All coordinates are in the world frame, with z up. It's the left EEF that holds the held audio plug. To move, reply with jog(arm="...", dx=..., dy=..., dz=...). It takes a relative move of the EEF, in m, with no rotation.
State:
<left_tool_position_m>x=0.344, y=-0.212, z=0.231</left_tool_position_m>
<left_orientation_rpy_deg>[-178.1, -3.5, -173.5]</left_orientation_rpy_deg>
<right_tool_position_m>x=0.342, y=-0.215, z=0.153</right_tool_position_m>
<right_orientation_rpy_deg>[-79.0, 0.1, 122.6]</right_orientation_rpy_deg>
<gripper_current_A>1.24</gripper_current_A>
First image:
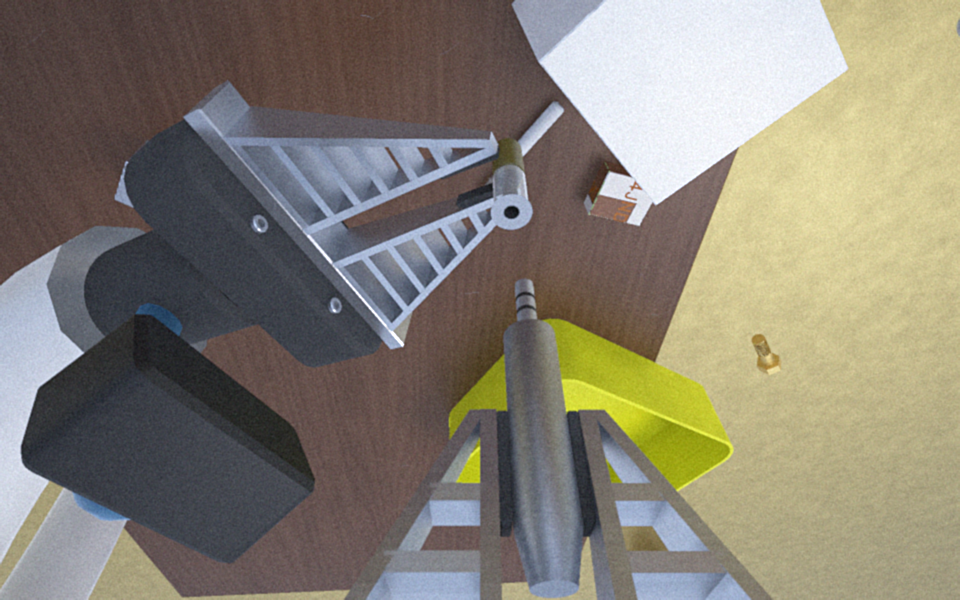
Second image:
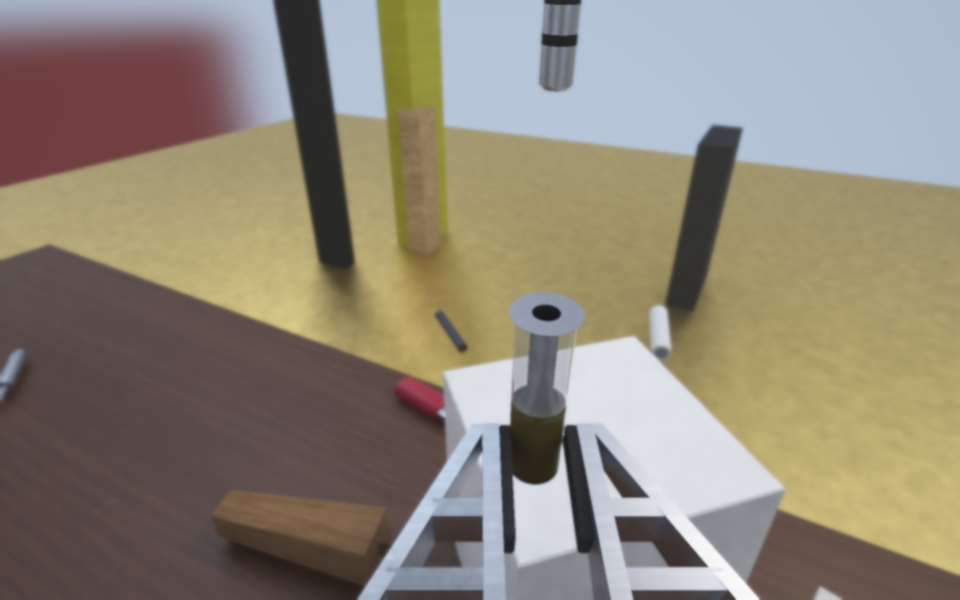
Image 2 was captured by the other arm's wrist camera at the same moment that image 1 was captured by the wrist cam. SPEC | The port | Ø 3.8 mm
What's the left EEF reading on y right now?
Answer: -0.212
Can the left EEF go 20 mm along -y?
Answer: jog(arm="left", dx=0.000, dy=-0.020, dz=0.000)
